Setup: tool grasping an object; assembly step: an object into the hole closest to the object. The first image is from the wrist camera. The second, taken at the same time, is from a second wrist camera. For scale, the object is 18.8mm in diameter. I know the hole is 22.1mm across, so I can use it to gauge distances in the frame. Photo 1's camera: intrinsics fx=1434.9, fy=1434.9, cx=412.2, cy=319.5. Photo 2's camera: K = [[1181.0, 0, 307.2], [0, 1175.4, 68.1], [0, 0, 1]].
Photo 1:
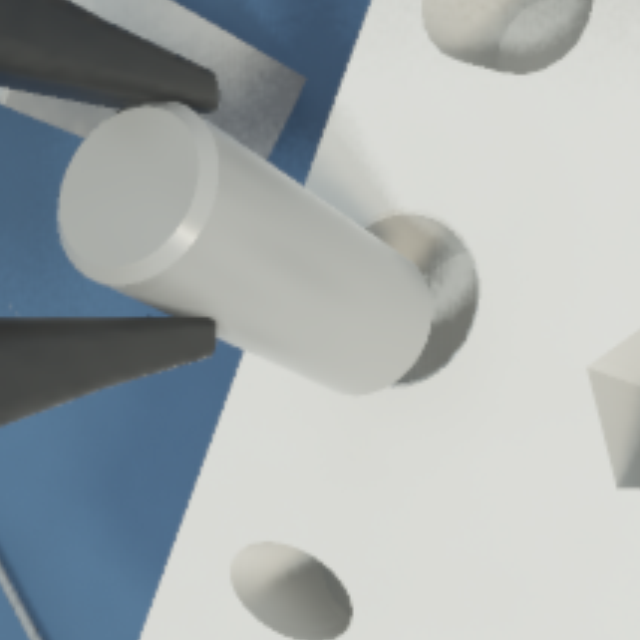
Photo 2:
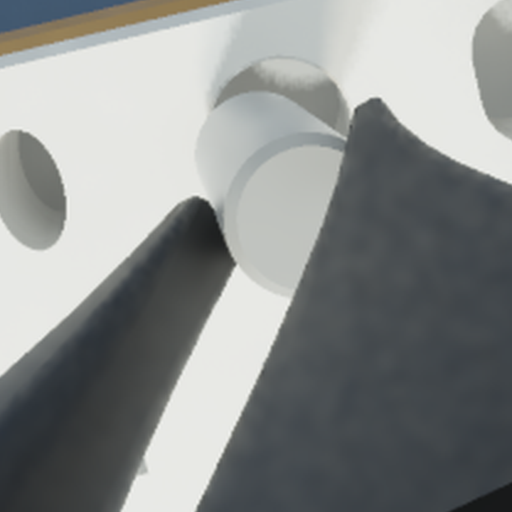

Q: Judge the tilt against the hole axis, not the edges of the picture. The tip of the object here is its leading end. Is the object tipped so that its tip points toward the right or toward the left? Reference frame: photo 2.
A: Its tip points toward the left.
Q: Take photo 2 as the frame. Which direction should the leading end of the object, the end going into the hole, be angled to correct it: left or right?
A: right
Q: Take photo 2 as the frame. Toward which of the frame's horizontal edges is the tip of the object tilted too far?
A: Toward the bottom edge
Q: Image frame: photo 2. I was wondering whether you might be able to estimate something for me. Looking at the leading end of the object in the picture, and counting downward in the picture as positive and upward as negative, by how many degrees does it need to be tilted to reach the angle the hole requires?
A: -3°
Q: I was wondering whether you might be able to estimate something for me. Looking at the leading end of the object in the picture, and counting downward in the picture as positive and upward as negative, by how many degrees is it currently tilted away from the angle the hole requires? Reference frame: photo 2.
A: +3°
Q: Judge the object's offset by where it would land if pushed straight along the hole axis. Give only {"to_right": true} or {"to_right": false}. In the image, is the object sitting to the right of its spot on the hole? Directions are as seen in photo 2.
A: {"to_right": false}
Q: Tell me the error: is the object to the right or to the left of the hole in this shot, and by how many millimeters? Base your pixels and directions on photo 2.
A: To the left, 3.9 millimeters
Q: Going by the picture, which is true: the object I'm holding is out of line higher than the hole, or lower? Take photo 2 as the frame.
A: lower
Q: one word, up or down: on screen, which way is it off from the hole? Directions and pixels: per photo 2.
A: down
